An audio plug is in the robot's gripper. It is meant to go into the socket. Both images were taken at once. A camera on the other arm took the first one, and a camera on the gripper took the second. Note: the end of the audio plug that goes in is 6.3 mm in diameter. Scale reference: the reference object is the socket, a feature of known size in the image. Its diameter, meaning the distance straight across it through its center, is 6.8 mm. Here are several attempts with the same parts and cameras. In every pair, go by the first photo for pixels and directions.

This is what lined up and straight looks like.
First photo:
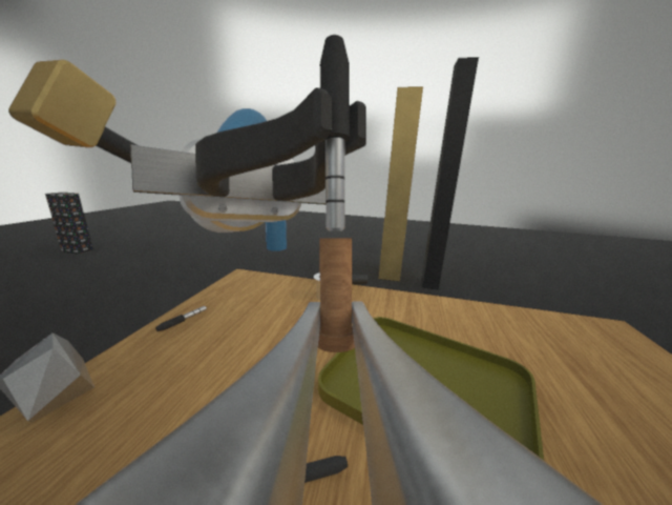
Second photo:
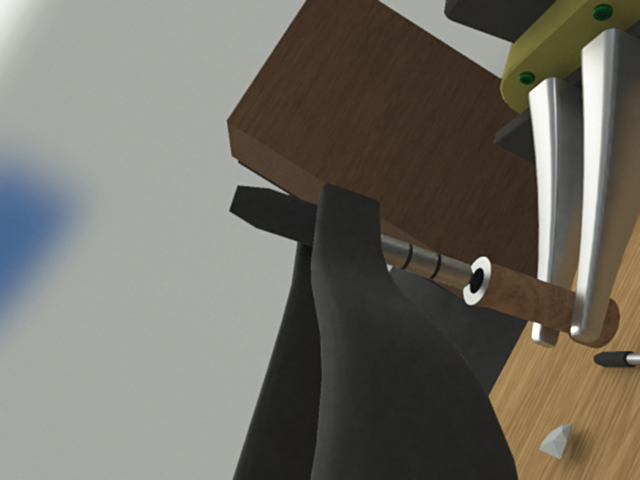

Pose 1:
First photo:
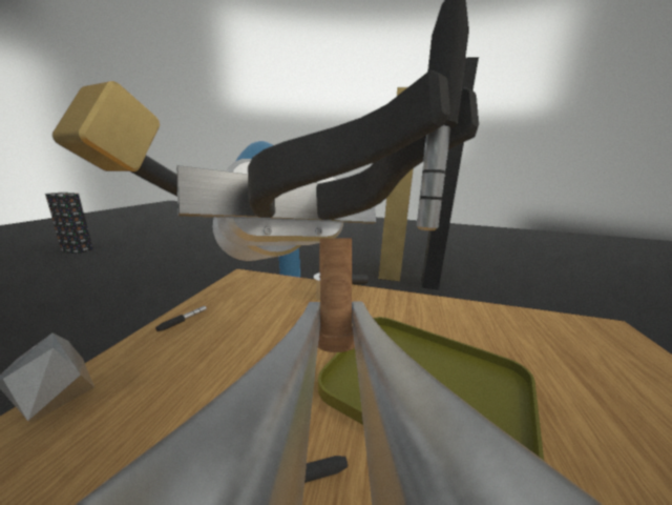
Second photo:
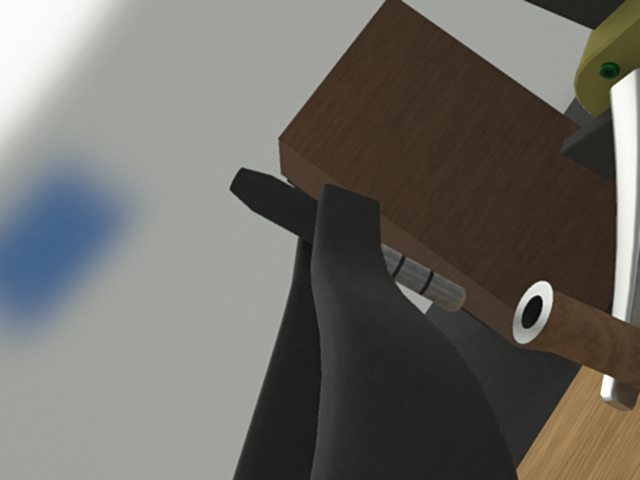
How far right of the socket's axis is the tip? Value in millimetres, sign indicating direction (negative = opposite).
28.7
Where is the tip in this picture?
(426, 229)
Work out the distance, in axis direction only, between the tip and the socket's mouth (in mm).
2.5 mm

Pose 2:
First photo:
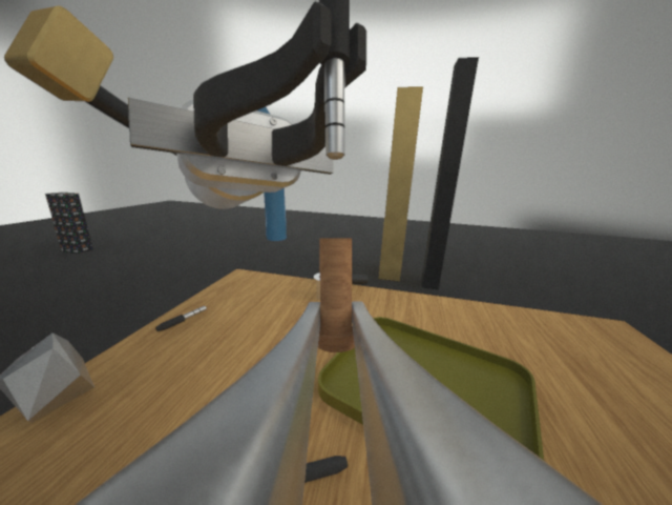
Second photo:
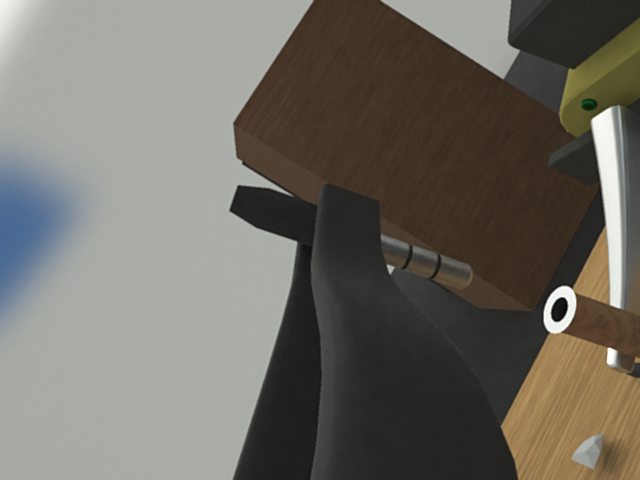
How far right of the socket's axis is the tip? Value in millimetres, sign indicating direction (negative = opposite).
0.1
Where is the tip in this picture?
(335, 157)
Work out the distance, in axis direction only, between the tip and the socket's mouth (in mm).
26.1 mm

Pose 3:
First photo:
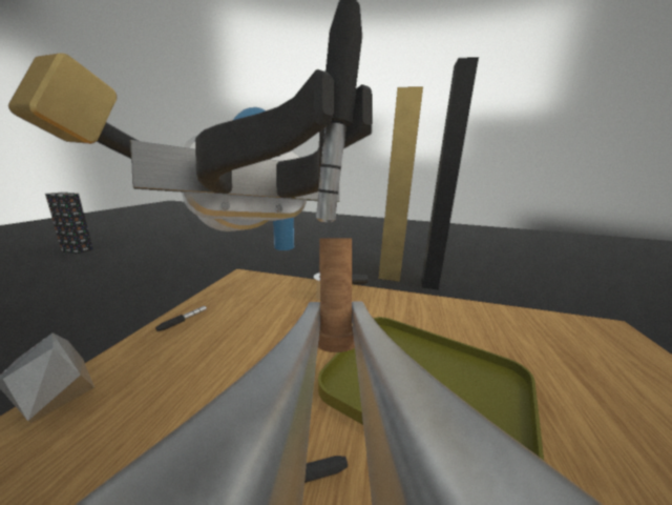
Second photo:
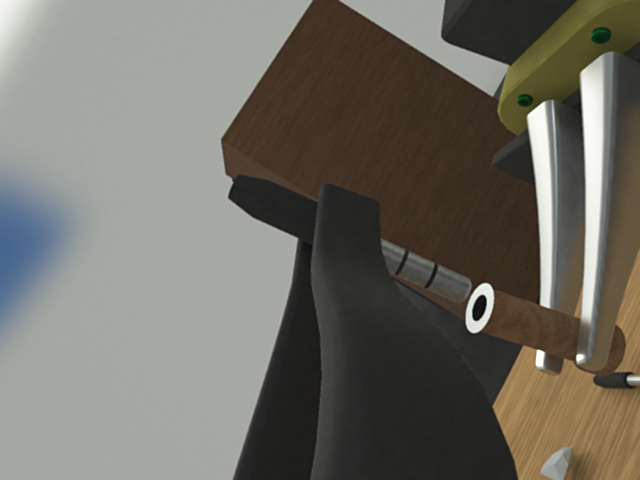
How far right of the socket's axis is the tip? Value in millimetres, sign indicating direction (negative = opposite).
-3.4
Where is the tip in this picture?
(325, 221)
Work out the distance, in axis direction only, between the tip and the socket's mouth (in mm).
5.5 mm
